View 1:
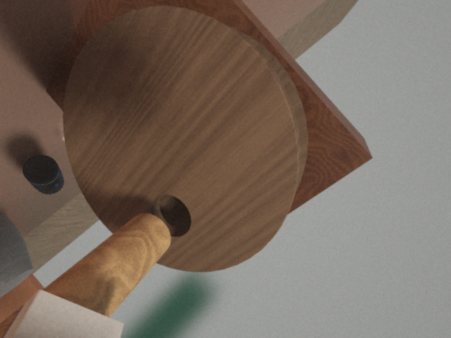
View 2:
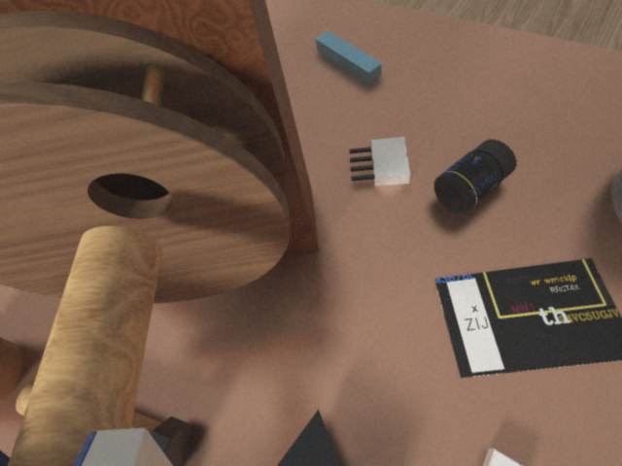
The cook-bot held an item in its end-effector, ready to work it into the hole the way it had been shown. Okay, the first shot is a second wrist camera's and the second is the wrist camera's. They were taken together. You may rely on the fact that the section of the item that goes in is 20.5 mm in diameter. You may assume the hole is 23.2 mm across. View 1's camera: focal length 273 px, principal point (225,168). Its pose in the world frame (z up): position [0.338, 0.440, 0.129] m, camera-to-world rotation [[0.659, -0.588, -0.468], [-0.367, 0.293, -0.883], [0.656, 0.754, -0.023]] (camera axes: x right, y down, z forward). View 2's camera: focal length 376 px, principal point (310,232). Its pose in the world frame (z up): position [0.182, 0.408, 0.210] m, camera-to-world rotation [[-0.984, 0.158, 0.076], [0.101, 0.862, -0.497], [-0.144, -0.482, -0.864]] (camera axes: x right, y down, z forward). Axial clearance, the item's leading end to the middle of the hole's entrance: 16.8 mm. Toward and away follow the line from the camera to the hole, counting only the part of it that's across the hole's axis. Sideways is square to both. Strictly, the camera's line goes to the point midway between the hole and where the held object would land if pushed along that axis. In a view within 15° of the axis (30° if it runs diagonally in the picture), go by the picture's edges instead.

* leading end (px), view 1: (150,233)
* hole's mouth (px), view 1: (170,216)
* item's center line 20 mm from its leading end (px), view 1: (121,262)
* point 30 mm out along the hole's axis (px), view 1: (129,249)
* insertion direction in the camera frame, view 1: [0.37, -0.29, 0.88]
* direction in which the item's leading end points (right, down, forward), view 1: [0.31, -0.32, 0.90]
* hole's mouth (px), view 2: (131,198)
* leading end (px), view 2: (123,246)
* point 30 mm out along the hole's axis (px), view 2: (116,291)
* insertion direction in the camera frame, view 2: [-0.10, -0.86, 0.50]
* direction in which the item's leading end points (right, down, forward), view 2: [-0.06, -0.83, 0.55]
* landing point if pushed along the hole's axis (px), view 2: (131,197)
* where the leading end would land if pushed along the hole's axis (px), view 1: (170,216)
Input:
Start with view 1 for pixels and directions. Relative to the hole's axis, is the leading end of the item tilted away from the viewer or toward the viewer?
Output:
away
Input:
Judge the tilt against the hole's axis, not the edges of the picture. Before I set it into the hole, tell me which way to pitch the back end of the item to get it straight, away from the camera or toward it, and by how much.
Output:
Away from the camera by 2°
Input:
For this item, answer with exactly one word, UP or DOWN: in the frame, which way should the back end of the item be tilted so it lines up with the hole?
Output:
UP
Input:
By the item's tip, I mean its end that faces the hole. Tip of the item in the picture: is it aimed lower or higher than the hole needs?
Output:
higher
